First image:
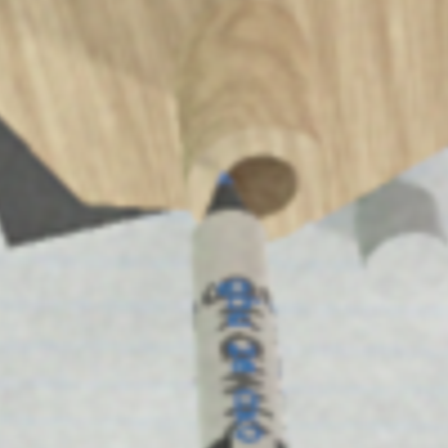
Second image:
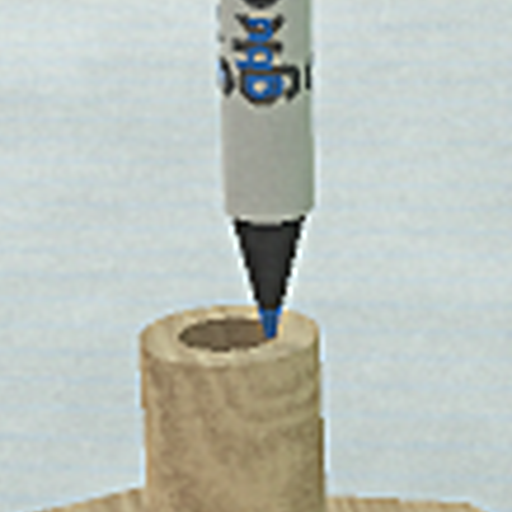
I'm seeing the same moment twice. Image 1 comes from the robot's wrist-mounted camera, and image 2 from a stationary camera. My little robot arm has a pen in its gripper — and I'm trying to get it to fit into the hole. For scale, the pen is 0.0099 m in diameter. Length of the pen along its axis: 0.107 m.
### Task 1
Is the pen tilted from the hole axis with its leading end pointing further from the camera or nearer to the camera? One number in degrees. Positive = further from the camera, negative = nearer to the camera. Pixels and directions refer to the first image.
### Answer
5

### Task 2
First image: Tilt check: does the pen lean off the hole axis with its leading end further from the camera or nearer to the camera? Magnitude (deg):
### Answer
Further, 5°

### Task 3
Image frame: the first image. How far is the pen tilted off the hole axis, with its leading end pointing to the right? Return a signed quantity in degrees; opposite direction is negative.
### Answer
1

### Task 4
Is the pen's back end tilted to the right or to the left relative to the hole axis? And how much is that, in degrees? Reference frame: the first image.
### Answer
Left, 1°

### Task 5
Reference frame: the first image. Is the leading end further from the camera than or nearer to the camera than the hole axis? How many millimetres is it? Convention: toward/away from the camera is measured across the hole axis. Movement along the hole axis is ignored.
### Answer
Nearer, 4.0 mm

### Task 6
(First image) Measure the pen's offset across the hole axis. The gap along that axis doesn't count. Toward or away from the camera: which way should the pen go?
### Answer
Away from the camera
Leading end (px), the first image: [223, 174]
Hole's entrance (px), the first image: [258, 187]
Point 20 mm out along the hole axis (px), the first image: [272, 286]
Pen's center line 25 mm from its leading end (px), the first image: [231, 288]
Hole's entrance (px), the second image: [228, 334]
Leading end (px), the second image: [270, 336]
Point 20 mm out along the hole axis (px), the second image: [219, 159]
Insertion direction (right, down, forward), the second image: [0.06, 0.91, 0.40]
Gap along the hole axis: 0.8 mm
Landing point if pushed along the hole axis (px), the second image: [270, 343]
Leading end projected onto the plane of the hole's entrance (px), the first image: [222, 170]

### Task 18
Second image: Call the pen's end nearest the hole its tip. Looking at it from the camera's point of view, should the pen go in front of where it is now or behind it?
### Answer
behind

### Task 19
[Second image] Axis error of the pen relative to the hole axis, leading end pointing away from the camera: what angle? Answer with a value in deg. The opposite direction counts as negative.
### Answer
5

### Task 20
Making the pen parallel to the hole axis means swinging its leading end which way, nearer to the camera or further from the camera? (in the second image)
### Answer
Nearer
